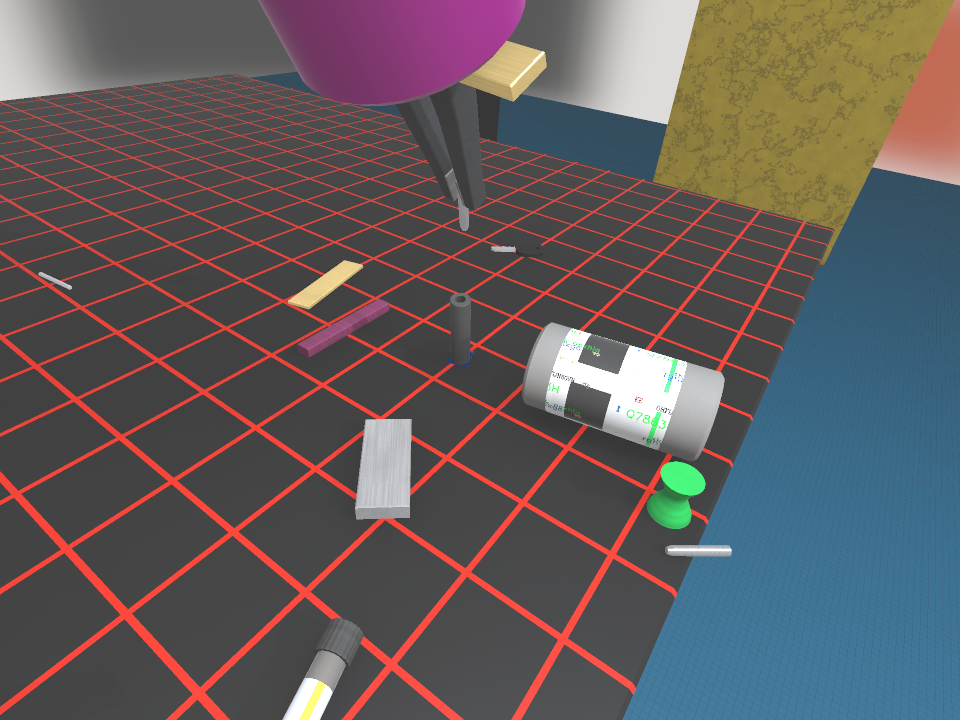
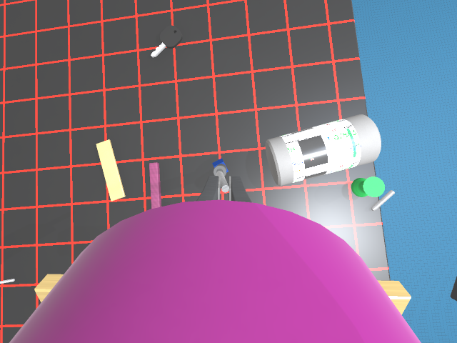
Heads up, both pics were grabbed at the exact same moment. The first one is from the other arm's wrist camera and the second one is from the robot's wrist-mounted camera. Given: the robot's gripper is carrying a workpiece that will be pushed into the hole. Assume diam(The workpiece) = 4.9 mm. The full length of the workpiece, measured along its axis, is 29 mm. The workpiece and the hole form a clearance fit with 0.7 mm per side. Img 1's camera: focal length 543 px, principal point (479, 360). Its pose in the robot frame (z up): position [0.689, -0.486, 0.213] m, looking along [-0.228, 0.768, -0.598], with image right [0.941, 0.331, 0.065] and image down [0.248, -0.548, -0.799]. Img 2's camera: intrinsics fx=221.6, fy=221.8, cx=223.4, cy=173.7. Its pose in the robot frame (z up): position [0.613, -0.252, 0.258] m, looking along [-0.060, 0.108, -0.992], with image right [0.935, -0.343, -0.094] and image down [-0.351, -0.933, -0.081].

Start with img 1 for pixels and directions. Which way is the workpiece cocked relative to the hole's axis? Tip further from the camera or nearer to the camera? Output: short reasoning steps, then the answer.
If it were straight, the workpiece would be seen about 57° from end-on
It's seen about 39° from end-on
Its back end leans 57 - 39 = 18° nearer to the camera, so its tip points further from the camera
So: Further
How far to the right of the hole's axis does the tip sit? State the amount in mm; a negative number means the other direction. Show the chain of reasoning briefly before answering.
Tip at (464, 228), hole at (460, 299)
Gap along the axis ≈ 47.3 mm
Pushed straight in, it lands at (464, 298)
Its miss has a component of 3.9 px to the right
Scale that way ≈ 1.7 px/mm
Offset = 3.9 / 1.7 = 2.3 mm
So: 2.3
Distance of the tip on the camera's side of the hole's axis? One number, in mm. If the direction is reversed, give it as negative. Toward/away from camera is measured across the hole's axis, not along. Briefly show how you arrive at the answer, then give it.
Tip at (464, 228), hole at (460, 299)
Gap along the axis ≈ 47.3 mm
Pushed straight in, it lands at (464, 298)
Its miss has a component of 1.2 px further from the camera
Scale that way ≈ 1.1 px/mm
Offset = 1.2 / 1.1 = 1.1 mm
So: -1.1
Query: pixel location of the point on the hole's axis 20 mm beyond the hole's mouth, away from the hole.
(460, 271)
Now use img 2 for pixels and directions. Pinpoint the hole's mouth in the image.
(219, 171)
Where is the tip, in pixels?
(219, 173)
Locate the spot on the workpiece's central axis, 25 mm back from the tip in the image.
(224, 186)
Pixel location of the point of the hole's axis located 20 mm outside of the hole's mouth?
(219, 173)
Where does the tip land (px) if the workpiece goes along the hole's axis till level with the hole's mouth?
(220, 169)
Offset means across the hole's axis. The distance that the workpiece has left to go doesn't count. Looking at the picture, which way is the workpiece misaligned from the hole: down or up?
Up
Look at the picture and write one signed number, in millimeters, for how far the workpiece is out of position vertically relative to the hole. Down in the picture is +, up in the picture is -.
-2.3 mm
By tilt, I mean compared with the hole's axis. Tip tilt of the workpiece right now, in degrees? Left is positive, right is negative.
+10°
